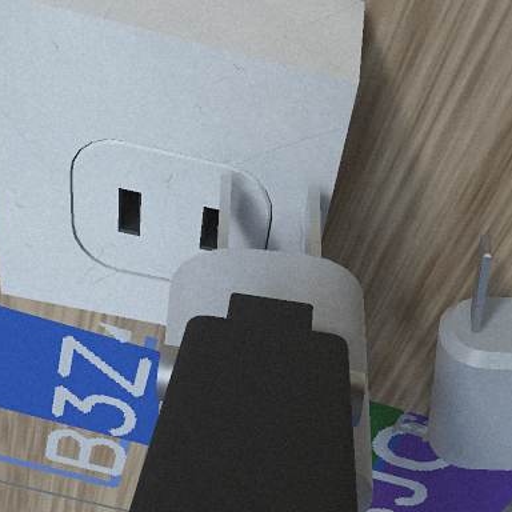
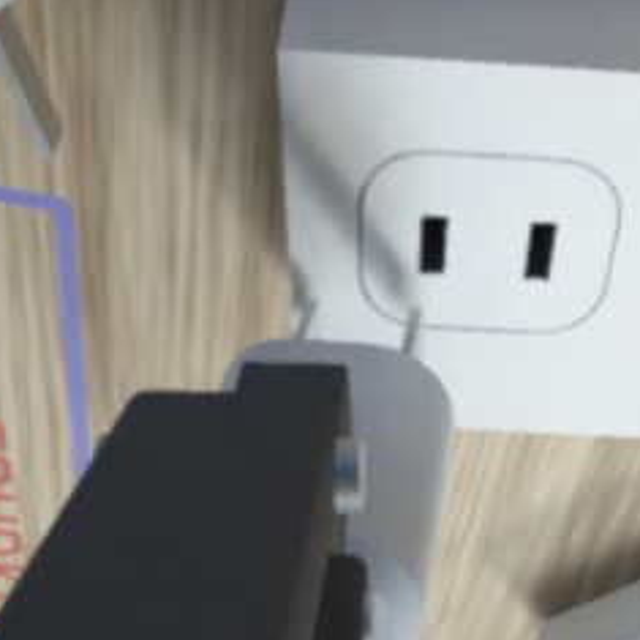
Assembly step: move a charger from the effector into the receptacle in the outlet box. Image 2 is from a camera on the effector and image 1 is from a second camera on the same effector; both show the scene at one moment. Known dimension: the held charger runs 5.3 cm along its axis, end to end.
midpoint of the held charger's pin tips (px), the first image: [269, 193]
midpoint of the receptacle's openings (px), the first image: [171, 221]
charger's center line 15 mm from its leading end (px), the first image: [267, 271]
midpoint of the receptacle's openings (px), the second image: [486, 248]
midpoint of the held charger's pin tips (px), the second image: [366, 325]
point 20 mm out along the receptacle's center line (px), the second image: [490, 361]
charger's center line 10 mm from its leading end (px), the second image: [353, 369]
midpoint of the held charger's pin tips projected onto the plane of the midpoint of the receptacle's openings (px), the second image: [367, 313]
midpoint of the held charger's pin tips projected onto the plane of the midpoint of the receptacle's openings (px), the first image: [270, 185]

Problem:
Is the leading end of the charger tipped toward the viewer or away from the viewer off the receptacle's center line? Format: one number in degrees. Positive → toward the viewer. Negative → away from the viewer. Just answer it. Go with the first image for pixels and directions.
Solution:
7.7

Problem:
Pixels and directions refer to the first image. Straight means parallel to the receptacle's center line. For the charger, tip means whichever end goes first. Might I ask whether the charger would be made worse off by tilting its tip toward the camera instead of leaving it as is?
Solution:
Yes

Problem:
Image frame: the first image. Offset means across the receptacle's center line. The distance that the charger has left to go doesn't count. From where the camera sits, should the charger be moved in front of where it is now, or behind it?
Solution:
behind

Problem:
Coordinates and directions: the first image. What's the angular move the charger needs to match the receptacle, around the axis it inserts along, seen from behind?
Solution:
3.1 degrees clockwise

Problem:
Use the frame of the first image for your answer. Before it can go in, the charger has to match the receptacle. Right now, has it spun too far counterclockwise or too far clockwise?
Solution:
counterclockwise

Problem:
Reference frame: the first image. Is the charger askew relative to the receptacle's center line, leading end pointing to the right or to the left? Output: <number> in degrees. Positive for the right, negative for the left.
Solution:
-6.9

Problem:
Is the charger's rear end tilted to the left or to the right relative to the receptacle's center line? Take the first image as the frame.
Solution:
right
